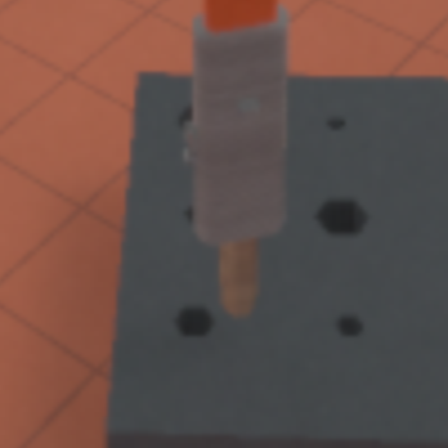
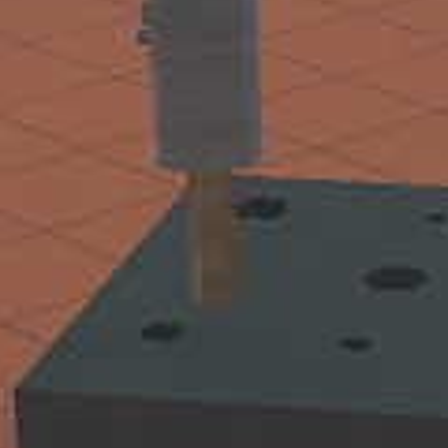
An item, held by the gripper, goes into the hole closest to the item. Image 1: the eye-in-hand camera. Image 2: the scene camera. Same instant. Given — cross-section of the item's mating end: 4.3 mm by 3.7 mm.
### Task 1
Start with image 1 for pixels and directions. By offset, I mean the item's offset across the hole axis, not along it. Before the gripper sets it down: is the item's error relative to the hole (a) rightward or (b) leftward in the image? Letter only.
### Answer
a

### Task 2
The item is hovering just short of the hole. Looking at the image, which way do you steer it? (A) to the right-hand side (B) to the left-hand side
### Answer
B

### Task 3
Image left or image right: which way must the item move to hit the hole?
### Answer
Image left
